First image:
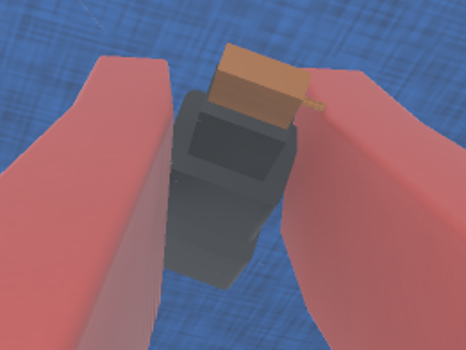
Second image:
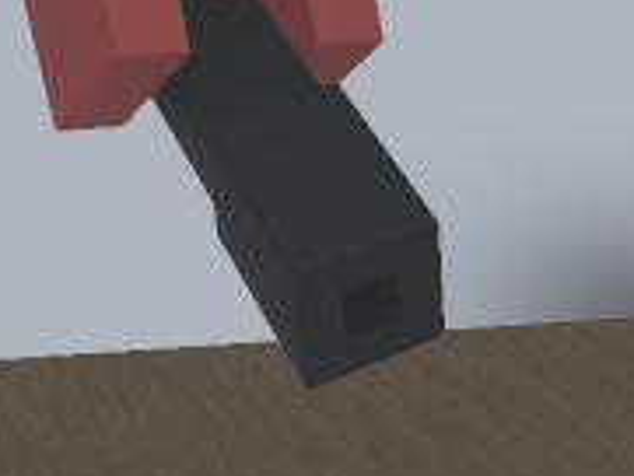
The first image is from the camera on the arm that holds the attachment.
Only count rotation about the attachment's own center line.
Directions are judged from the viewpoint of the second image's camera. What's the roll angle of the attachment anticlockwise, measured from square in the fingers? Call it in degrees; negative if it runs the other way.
17.7
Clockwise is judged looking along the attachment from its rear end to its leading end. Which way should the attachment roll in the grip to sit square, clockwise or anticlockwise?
anticlockwise
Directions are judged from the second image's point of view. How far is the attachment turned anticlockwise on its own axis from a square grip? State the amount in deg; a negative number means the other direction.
17.7
